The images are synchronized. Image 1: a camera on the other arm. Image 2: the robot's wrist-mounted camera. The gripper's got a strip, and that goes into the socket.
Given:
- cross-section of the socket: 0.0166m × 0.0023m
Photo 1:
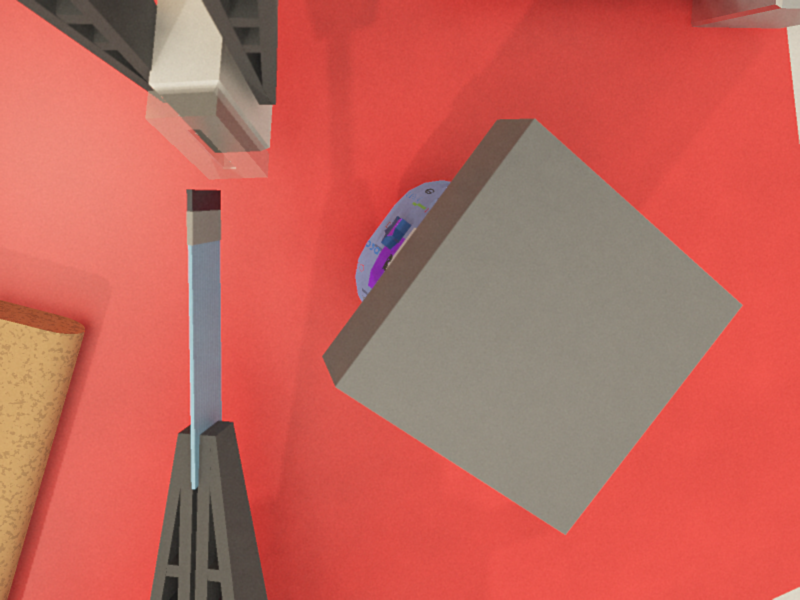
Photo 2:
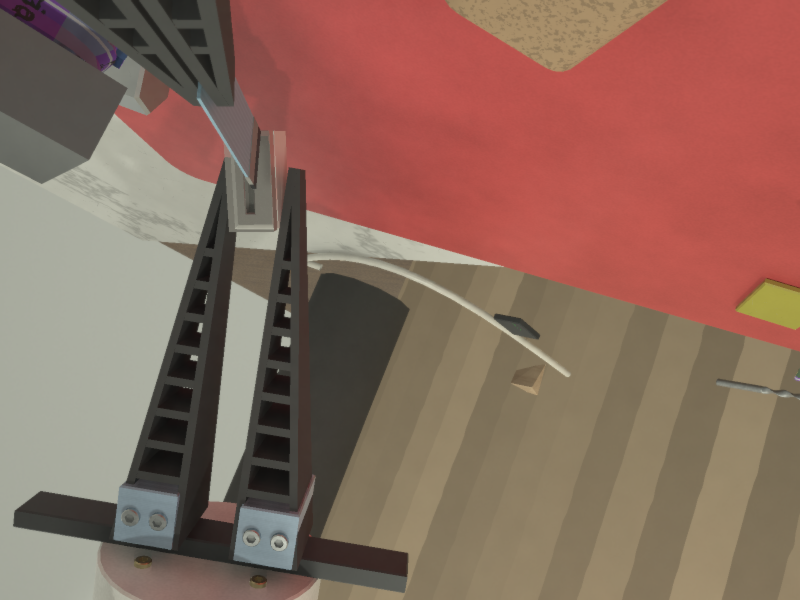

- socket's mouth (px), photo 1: (212, 150)
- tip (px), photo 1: (204, 189)
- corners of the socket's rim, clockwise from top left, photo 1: (186, 130), (199, 130), (234, 168), (223, 168)
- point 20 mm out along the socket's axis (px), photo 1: (203, 256)
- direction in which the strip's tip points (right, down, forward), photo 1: [0.03, -0.99, -0.15]
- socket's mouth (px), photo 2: (248, 182)
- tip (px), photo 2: (256, 159)
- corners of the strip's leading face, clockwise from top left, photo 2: (256, 131), (260, 131), (256, 189), (252, 188)
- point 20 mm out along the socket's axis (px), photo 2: (228, 187)
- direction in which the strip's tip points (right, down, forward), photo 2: [-0.03, 0.13, 0.99]
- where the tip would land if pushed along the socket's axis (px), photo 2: (260, 159)
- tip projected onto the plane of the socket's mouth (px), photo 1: (206, 164)
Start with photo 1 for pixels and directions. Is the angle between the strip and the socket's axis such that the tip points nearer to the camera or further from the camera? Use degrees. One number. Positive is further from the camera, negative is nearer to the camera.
-20
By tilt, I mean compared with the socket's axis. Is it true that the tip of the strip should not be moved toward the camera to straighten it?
Yes
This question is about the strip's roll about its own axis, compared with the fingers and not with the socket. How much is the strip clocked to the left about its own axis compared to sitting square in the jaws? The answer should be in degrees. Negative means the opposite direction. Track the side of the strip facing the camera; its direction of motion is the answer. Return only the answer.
-3
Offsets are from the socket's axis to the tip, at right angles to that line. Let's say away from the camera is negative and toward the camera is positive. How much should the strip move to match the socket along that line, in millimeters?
+6.9 mm
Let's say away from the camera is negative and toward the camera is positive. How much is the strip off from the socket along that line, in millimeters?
-6.9 mm
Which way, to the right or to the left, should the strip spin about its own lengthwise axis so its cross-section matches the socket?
left
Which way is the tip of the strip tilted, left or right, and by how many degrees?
Left, 5 degrees
